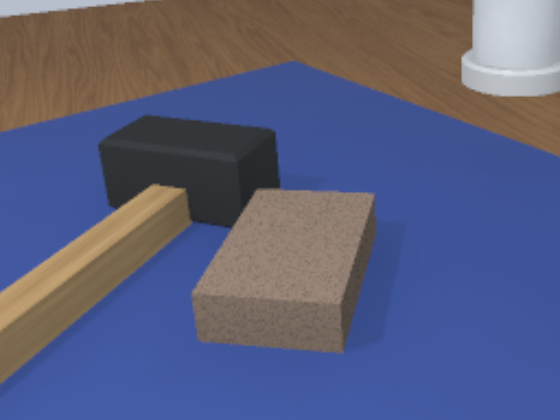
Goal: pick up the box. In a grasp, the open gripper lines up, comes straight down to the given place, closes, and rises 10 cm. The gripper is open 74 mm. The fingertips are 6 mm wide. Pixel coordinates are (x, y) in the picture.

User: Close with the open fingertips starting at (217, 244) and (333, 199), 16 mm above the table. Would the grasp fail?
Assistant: Yes.
